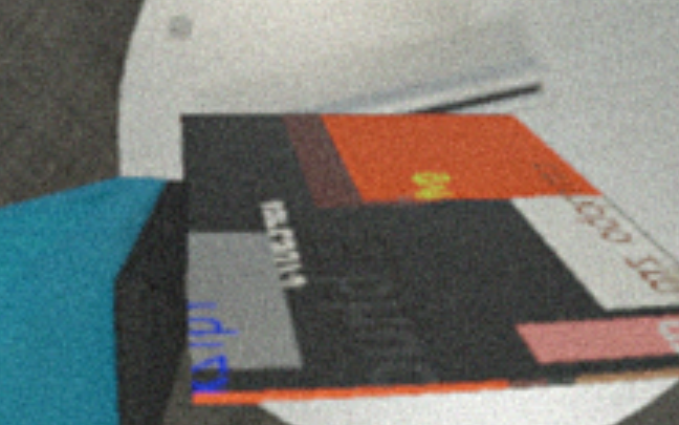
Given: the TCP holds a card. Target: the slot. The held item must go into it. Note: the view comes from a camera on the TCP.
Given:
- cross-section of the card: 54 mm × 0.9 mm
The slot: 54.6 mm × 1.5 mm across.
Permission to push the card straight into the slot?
Not yet. Tilt the card's back end 6 degrees left and 4 degrees toward the top of the picture, pivoting on its leading end. Roll it 14 degrees counterclockwise, as seen from its back end. Shift the card 6.1 mm right and 3.2 mm toward the bottom of the picture. Then guide it straight in.
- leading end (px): (350, 116)
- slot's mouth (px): (383, 123)
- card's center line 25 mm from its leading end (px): (380, 165)
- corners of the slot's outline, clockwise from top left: (229, 153), (534, 85), (535, 94), (231, 161)
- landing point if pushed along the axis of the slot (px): (347, 104)
